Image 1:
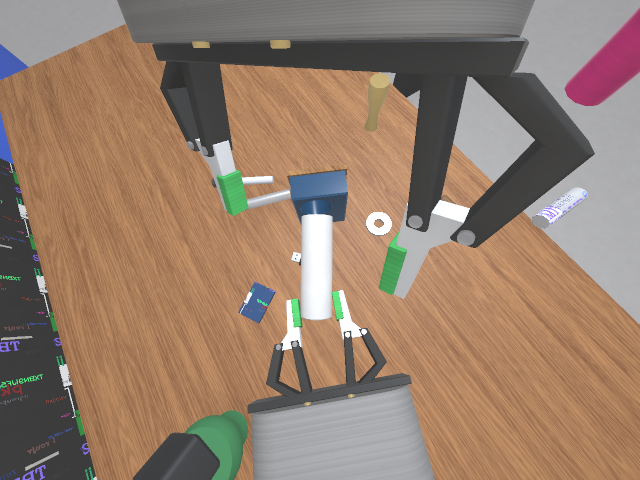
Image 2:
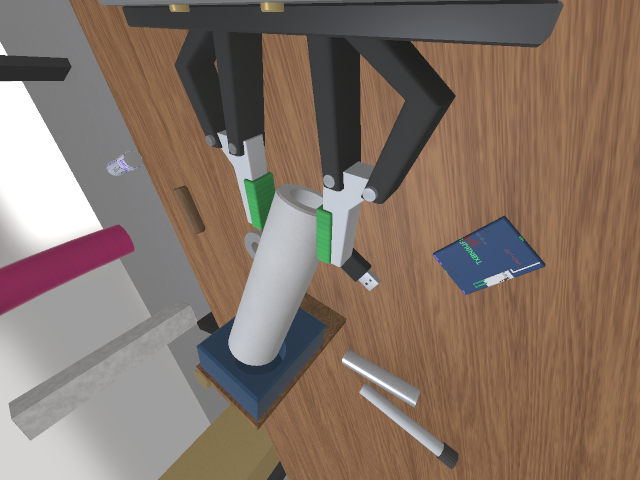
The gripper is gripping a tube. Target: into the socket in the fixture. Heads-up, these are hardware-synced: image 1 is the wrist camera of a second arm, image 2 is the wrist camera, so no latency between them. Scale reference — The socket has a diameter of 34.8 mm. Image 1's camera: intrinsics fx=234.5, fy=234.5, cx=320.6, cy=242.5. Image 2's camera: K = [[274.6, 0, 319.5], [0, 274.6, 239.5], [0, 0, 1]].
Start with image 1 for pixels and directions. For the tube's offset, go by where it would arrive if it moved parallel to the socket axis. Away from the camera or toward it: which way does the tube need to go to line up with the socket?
away

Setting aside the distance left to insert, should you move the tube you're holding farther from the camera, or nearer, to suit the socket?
Farther

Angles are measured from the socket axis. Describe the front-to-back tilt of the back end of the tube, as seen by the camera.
Leaning away from the camera

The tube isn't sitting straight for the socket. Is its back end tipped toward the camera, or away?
Away

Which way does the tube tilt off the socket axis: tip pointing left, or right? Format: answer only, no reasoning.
right
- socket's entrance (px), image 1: (316, 208)
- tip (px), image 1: (317, 217)
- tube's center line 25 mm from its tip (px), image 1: (316, 241)
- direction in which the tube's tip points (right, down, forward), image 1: [0.01, -1.00, 0.07]
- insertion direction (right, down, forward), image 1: [-0.10, -0.95, 0.30]
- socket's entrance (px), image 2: (259, 349)
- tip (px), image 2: (254, 342)
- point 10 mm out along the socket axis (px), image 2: (259, 340)
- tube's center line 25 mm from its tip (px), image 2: (265, 314)
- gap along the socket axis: 1.25 cm
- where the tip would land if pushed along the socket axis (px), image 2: (254, 353)
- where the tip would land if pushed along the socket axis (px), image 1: (315, 206)

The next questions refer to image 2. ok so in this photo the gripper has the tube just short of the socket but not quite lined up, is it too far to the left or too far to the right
too far to the left

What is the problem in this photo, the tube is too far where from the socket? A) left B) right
A
